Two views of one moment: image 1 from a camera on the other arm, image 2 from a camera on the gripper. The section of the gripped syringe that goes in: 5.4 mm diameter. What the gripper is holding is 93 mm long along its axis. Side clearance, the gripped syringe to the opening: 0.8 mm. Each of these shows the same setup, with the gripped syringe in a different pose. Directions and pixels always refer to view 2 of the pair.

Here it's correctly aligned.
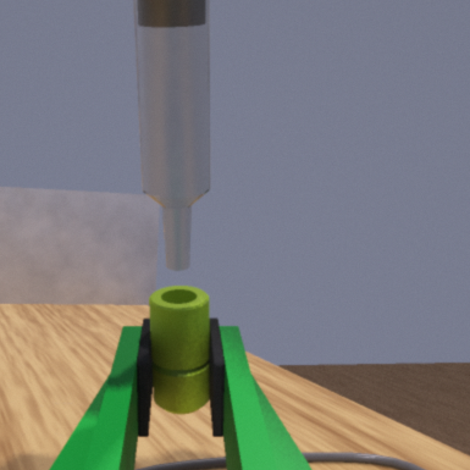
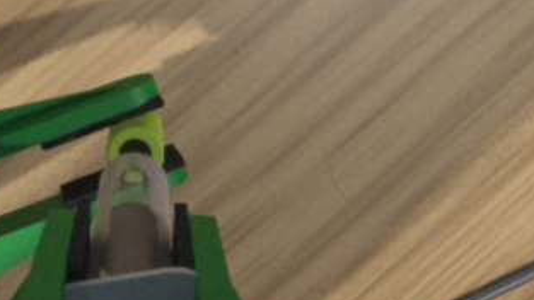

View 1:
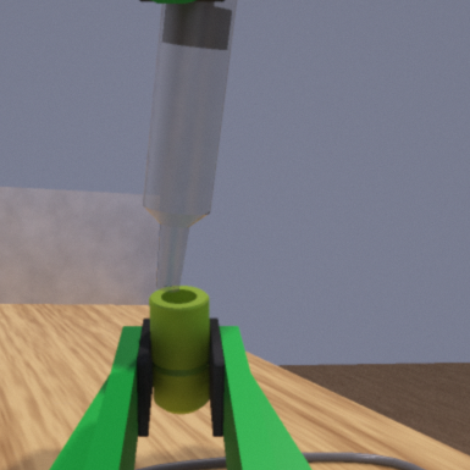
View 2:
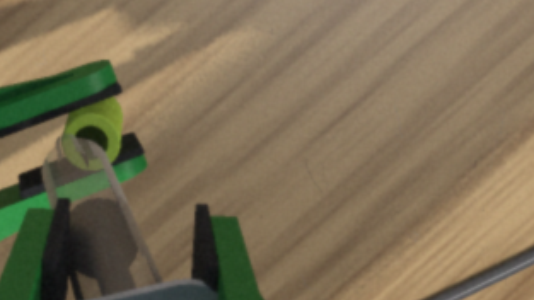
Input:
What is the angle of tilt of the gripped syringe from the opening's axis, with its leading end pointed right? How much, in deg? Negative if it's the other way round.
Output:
-10

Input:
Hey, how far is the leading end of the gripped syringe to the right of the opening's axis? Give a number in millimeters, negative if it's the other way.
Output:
-4.4

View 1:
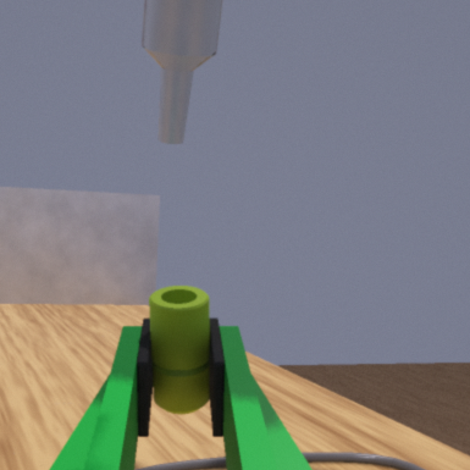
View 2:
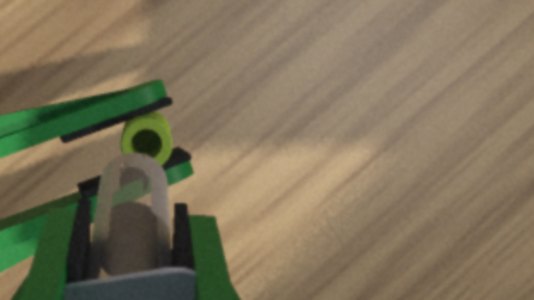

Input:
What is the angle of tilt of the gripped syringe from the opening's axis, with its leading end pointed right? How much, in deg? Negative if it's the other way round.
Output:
0

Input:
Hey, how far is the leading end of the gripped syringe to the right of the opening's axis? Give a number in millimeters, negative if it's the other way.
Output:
-2.2

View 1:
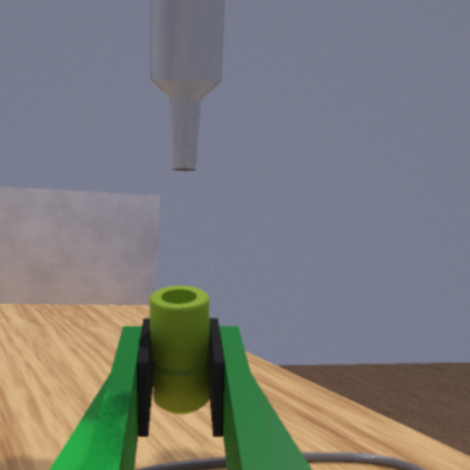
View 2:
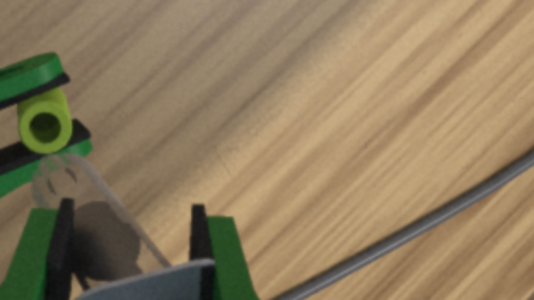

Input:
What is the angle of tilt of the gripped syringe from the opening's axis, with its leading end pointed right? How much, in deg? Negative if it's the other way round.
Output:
-8

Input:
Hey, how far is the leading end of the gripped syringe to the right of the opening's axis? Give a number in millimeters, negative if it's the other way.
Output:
+0.3
